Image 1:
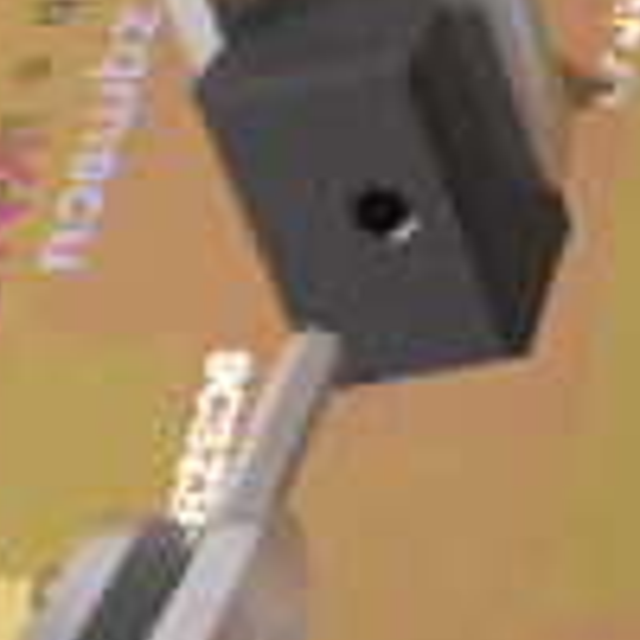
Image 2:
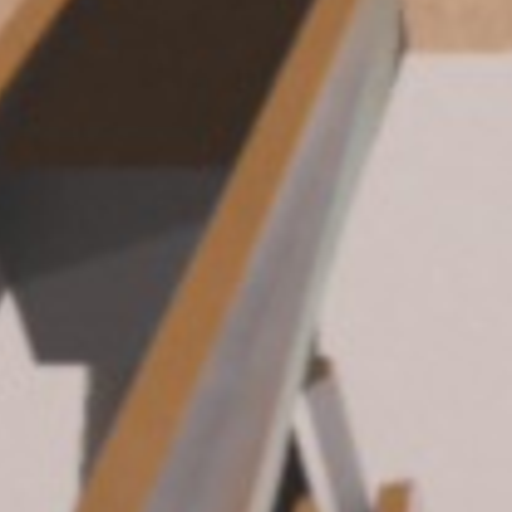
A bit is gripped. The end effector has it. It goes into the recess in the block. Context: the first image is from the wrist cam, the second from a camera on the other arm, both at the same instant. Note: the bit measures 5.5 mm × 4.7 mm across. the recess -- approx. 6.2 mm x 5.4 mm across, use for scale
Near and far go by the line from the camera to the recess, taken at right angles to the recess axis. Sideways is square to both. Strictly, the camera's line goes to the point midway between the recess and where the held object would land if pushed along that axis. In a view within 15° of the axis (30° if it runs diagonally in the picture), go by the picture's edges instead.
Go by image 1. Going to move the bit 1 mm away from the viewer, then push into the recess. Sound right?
No. Turn the bit 9.9° anticlockwise, as seen from its back end. Then make that move, and push it straight in.
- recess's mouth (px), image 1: [381, 215]
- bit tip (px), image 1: [317, 349]
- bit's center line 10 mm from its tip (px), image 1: [284, 421]
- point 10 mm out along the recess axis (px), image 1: [353, 272]
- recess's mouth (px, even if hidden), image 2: [267, 214]
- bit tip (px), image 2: [307, 371]
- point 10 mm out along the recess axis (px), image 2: [283, 280]
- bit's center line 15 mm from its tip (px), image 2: [331, 457]
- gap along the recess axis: 23 mm
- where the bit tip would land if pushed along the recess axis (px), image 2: [273, 222]
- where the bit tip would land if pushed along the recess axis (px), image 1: [387, 206]
